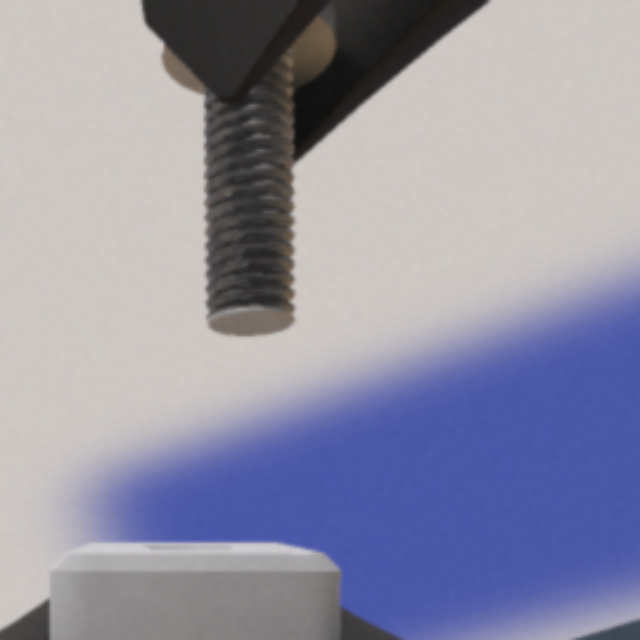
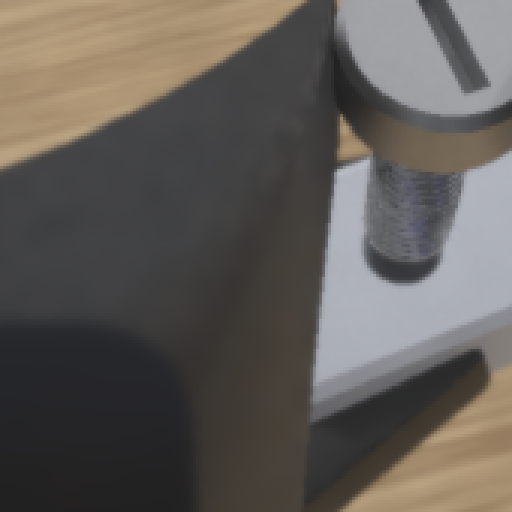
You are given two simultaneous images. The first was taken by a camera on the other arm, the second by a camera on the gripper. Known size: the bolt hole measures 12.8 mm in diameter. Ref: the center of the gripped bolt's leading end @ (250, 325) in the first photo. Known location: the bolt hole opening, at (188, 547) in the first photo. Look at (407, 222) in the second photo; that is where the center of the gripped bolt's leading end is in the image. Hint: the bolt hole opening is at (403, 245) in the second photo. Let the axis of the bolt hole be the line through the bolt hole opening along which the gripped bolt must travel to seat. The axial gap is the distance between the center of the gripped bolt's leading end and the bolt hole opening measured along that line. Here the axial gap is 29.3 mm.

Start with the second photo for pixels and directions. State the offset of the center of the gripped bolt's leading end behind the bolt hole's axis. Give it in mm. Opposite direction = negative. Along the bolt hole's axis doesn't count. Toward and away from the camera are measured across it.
-8.6
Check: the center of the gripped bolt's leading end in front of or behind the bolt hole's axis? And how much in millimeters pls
8.6 mm in front
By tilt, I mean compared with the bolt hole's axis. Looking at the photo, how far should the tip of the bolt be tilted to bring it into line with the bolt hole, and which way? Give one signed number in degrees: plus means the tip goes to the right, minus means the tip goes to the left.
3.5°
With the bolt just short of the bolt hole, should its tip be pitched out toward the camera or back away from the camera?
Back away from the camera
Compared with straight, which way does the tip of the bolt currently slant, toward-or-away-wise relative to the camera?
Toward the camera
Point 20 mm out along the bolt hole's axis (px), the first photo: (189, 399)
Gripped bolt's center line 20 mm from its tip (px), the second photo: (421, 149)
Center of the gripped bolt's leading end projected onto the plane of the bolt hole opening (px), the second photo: (402, 299)
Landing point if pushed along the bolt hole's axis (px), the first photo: (248, 548)
